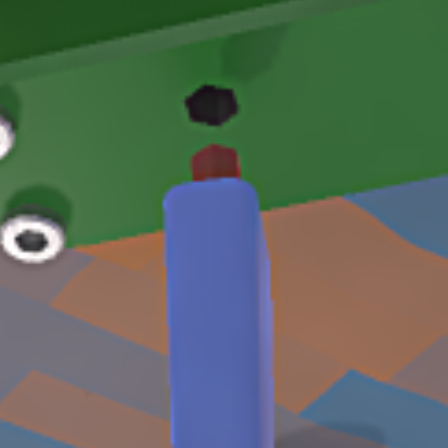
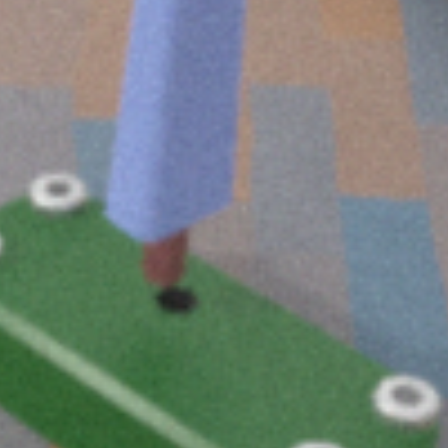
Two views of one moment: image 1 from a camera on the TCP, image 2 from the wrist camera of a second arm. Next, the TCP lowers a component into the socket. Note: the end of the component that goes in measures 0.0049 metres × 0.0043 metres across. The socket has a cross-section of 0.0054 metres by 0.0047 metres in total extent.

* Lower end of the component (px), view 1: [216, 161]
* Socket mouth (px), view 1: [211, 105]
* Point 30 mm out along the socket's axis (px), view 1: [218, 357]
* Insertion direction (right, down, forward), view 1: [-0.02, -0.66, 0.75]
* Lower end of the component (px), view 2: [162, 274]
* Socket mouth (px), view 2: [176, 299]
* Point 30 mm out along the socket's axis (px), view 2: [201, 76]
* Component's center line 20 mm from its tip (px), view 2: [177, 124]
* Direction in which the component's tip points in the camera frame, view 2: [0.01, 0.77, 0.64]
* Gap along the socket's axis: 5 mm
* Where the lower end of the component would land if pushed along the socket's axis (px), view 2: [159, 308]
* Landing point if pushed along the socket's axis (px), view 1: [215, 126]
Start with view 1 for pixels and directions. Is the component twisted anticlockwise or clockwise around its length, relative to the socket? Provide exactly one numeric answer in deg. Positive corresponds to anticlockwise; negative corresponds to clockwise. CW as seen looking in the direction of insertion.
-6
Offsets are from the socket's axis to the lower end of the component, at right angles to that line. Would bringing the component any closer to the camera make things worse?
No
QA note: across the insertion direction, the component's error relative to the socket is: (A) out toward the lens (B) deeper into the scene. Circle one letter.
B
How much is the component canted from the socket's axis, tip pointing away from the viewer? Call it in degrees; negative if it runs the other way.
0
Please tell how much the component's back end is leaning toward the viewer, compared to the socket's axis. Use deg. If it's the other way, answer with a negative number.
0
